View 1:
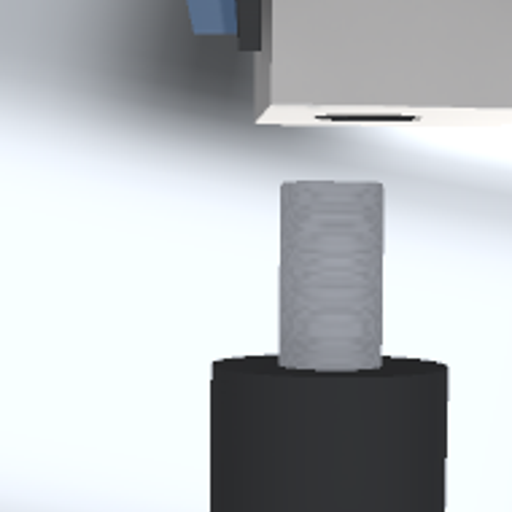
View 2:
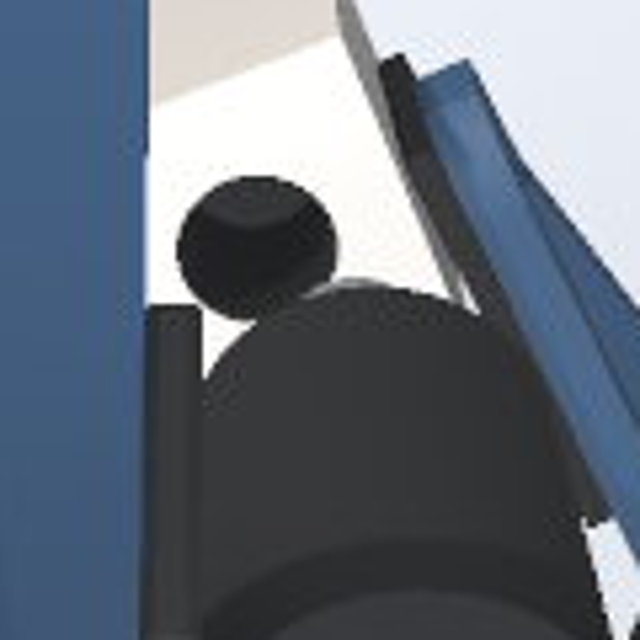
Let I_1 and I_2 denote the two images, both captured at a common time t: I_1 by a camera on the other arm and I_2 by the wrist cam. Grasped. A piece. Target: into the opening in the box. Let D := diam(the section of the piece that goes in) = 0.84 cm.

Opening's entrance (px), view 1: (367, 118)
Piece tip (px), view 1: (332, 182)
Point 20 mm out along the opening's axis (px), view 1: (365, 353)
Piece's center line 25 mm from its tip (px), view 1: (327, 488)
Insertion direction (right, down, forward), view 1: [0.01, -1.00, 0.05]
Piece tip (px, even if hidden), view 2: (354, 343)
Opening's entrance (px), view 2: (257, 250)
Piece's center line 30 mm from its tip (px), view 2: (390, 600)
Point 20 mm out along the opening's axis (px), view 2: (267, 395)
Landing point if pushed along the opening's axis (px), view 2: (348, 304)
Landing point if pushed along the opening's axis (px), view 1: (333, 112)

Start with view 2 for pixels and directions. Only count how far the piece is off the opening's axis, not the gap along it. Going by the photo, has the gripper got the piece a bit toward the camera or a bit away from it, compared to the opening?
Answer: A bit away from the camera, 3.9 mm.

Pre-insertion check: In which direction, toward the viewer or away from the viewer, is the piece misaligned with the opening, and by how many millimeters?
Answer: Away from the viewer, 3.9 mm

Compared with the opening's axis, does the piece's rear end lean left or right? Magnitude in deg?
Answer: Right, 0.1°

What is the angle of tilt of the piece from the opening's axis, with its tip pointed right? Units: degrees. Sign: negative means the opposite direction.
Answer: -0.1

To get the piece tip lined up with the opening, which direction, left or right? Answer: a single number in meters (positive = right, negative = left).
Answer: -0.0048

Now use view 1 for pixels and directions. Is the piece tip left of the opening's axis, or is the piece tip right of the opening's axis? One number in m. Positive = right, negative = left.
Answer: -0.0029

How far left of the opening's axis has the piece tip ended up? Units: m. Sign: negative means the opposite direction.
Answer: +0.0029

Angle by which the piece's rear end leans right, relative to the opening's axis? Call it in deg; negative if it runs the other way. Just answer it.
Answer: 0.0
